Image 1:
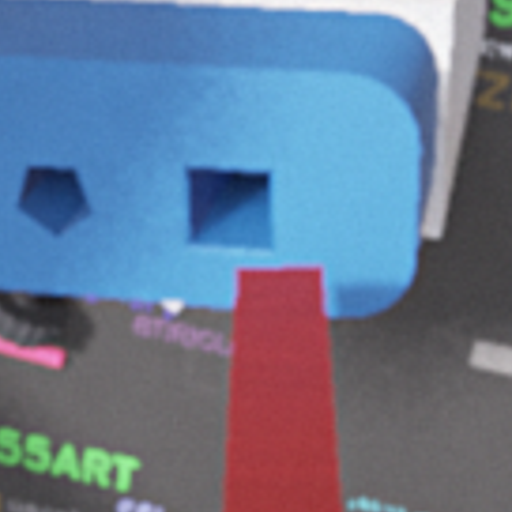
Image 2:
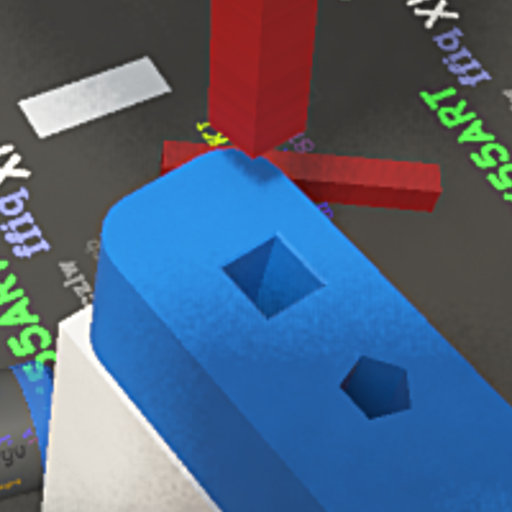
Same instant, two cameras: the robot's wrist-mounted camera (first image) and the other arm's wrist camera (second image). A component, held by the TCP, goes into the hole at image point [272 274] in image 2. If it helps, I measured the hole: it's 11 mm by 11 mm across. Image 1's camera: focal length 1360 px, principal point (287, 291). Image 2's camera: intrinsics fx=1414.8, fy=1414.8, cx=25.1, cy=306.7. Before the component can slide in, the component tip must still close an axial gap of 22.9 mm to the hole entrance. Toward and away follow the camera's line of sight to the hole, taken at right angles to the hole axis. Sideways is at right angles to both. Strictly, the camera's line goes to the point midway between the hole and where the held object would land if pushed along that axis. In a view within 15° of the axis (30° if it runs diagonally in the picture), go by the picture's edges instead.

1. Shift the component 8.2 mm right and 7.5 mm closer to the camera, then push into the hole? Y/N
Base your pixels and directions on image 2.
No. Swing the component's tail end 9° right and 7° closer to the camera, pivoting on its tip. Then make that move, and push it straight in.
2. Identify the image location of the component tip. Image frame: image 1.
(279, 304)
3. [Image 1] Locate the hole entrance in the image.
(229, 211)
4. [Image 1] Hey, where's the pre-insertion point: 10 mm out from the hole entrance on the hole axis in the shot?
(210, 242)
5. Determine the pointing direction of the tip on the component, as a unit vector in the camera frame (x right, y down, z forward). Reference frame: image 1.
[-0.01, -0.45, 0.89]
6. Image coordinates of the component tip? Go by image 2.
(256, 127)
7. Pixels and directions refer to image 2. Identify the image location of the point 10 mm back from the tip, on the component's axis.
(260, 71)
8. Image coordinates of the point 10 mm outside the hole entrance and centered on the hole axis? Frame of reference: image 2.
(284, 236)
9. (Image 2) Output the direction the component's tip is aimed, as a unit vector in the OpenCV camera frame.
[0.08, 0.66, 0.74]
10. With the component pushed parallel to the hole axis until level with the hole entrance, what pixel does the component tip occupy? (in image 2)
(232, 221)
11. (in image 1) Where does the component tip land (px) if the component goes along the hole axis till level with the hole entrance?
(314, 224)
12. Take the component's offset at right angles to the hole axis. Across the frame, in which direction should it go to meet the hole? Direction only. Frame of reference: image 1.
left
